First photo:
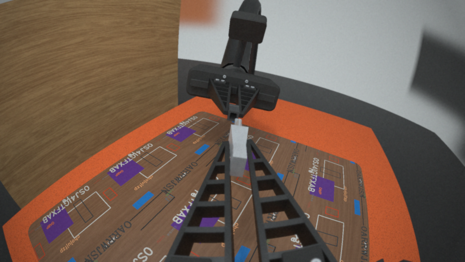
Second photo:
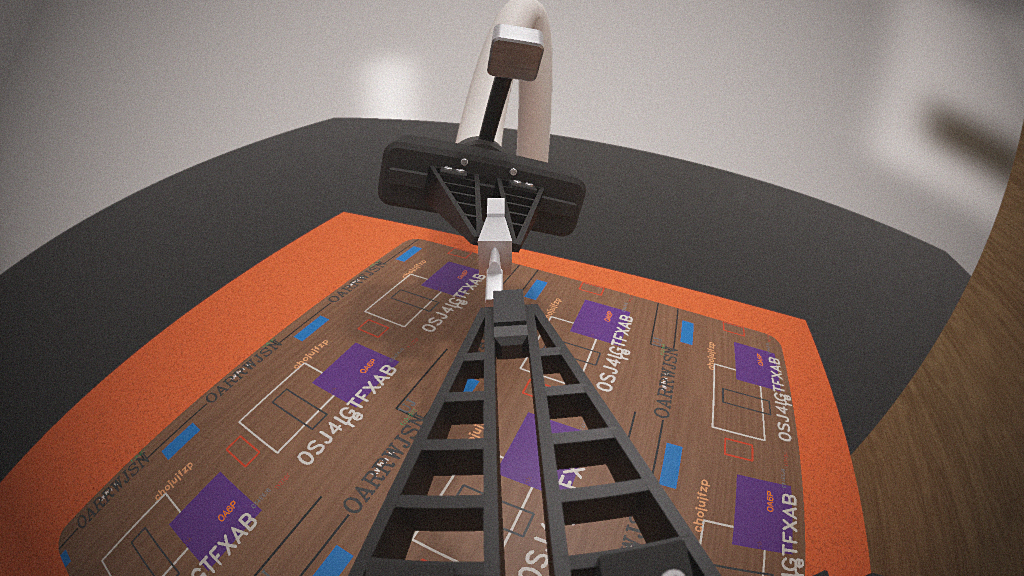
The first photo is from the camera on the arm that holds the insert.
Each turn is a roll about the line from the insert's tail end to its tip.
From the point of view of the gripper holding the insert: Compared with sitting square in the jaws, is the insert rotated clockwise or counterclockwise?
clockwise

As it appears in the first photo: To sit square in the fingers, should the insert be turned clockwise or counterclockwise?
counterclockwise

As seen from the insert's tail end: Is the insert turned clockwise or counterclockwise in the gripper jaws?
clockwise

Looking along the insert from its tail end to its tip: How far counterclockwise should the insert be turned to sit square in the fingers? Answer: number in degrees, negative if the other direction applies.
13.8
